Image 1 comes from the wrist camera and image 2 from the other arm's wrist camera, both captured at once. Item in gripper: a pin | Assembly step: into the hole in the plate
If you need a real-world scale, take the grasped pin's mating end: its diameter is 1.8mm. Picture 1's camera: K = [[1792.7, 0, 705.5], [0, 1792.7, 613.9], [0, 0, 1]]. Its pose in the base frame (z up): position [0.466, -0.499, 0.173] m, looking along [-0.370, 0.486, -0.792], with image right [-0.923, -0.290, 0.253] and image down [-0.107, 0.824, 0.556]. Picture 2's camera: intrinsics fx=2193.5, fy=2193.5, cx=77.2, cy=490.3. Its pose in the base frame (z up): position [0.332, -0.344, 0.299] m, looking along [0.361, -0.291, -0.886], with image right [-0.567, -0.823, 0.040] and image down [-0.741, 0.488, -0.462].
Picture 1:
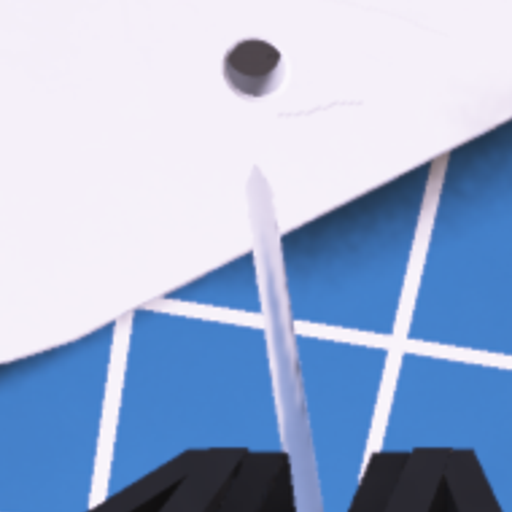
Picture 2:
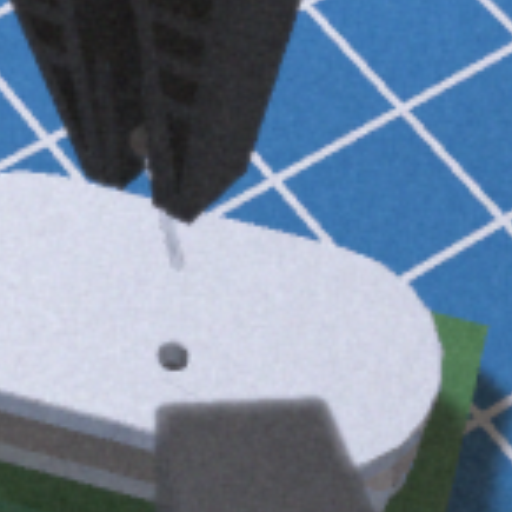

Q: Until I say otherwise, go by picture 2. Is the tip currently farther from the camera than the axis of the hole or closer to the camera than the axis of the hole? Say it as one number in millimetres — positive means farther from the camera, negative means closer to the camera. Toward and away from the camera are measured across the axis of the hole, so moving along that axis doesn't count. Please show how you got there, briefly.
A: Picture 2: tip at (179, 271), hole at (174, 356)
Picture 1: tip at (254, 165), hole at (256, 69)
Let g be the gap along the axis, d the offset away from picture 2's camera, and s the offset to the right in picture 2
s ≈ -1.0 mm
In picture 2 it looks 11.4 mm out along the axis: 0.52 g + 0.85 d = 11.4
In picture 1 it looks 6.1 mm out along the axis: 0.3 g - 0.84 d - 0.45 s = 6.1
Solving: g = 20.8 mm, d = 0.7 mm
Answer: 0.7
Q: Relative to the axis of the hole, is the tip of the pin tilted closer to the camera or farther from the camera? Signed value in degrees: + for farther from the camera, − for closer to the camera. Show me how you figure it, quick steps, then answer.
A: If it were straight, the pin would be seen about 34° from end-on
It's seen about 21° from end-on
Its tail end leans 34 - 21 = 13° closer to the camera, so its tip points farther from the camera
Answer: 13
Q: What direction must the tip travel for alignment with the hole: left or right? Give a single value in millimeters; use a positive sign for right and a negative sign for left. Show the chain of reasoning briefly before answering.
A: Tip at (179, 271), hole at (174, 356)
Gap along the axis ≈ 20.7 mm
Pushed straight in, it lands at (167, 351)
Its miss has a component of 7.0 px left
Scale that way ≈ 7.01 px/mm
Offset = 7.0 / 7.01 = 1.0 mm
Answer: 1.0
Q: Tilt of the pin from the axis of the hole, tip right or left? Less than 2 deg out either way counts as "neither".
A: Right
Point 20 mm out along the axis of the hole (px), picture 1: (272, 162)
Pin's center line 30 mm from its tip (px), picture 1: (302, 481)
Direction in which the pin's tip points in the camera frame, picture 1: [-0.24, -0.76, 0.60]
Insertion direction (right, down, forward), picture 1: [-0.25, -0.56, 0.79]
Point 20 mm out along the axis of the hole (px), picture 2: (185, 280)
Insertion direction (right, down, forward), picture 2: [-0.04, 0.46, 0.89]
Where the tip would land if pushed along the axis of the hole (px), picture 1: (240, 69)
